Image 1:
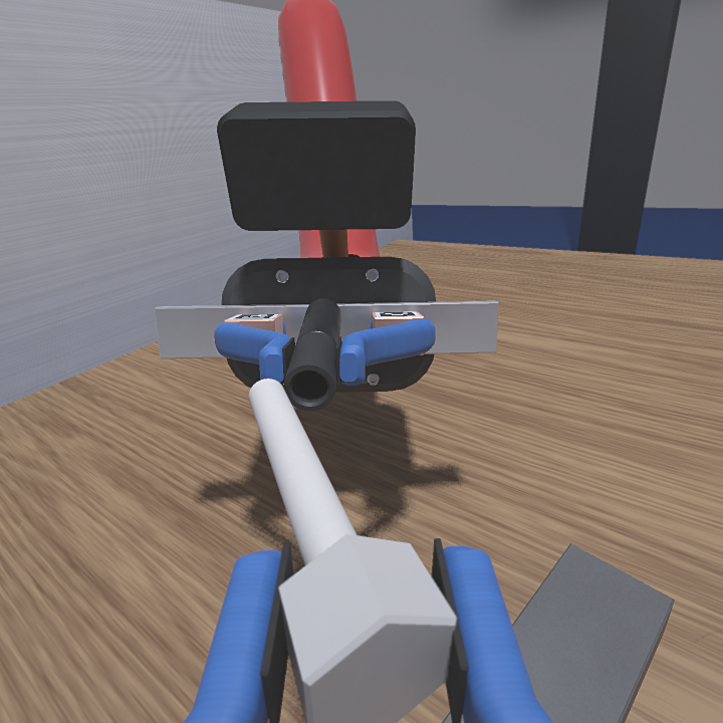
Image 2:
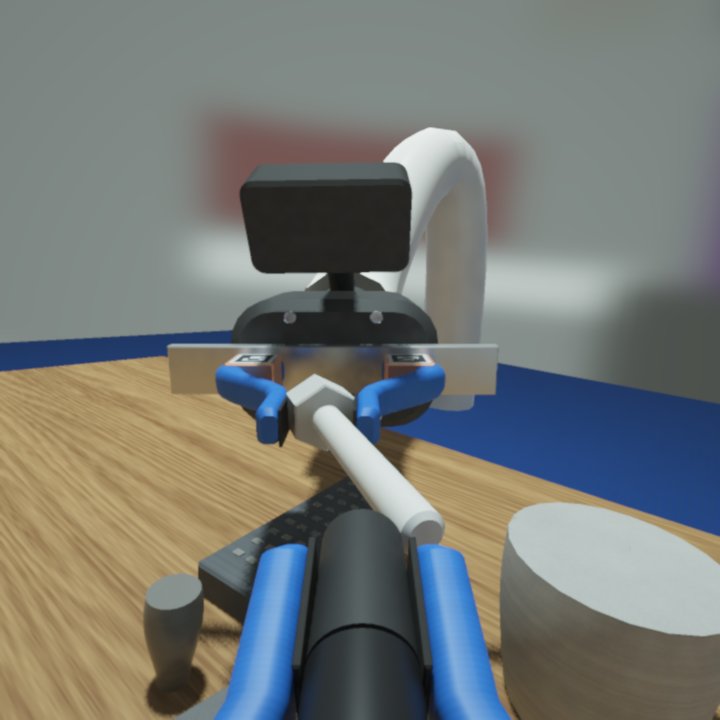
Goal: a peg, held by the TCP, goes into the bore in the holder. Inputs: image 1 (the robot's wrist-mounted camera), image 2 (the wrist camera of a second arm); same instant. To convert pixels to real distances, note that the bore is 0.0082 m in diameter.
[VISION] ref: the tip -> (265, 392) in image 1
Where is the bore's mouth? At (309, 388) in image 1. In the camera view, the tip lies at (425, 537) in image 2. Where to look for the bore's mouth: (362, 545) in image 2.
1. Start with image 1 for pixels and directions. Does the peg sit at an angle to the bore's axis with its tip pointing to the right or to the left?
Left

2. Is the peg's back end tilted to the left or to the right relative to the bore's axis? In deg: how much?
Right, 20°

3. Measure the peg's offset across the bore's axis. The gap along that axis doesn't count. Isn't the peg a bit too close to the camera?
No

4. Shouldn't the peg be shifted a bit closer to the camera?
Yes

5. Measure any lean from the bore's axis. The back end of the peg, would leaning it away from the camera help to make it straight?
Yes

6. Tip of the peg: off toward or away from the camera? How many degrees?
Away, 7°
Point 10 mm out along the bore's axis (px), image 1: (305, 411)
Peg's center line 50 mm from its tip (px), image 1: (336, 562)
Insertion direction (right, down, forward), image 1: [-0.02, -0.41, 0.91]
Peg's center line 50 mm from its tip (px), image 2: (330, 424)
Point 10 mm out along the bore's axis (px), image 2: (362, 508)
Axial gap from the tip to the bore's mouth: 1.7 mm
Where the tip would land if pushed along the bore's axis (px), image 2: (427, 544)
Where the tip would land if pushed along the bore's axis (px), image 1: (267, 389)

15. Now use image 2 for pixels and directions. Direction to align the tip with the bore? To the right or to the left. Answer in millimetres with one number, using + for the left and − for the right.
9.6

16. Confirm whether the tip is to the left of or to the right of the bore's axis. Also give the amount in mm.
Right, 9.6 mm
